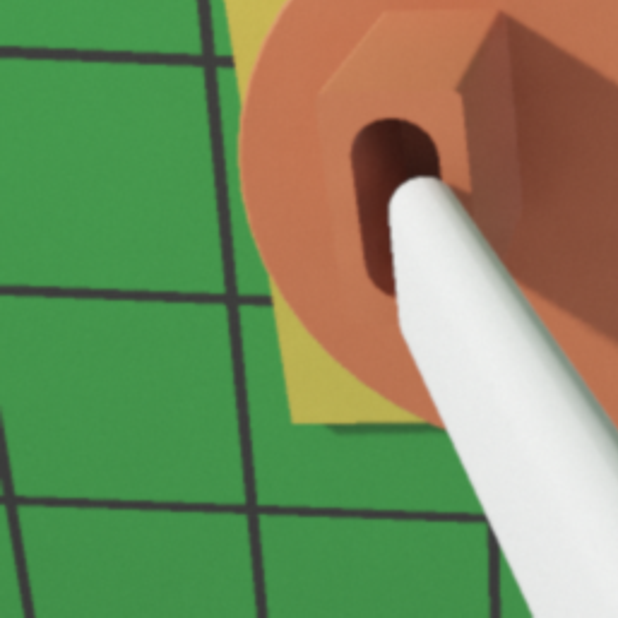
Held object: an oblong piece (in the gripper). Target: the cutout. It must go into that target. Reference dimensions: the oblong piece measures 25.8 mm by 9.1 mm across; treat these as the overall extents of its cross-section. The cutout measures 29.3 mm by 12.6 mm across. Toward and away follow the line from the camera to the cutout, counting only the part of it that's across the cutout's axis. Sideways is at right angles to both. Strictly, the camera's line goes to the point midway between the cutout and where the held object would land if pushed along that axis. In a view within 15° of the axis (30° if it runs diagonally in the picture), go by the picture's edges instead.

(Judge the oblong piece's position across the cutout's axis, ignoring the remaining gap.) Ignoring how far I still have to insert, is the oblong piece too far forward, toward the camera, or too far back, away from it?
It's too far back.
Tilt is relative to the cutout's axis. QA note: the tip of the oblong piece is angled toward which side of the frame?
Left
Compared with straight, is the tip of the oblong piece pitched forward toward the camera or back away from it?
The tip is pitched back away from the camera.
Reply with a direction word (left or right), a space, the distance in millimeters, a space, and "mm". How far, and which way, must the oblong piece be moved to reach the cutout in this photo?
left 7 mm
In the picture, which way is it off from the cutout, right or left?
right
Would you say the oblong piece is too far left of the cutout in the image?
No
